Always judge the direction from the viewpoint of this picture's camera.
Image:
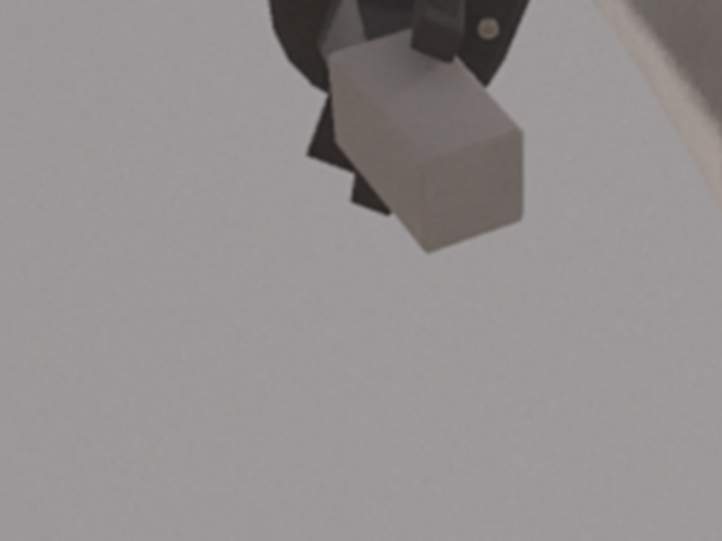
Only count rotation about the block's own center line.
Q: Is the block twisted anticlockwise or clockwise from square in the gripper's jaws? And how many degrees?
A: 26 degrees anticlockwise
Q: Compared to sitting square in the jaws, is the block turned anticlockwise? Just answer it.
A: Yes
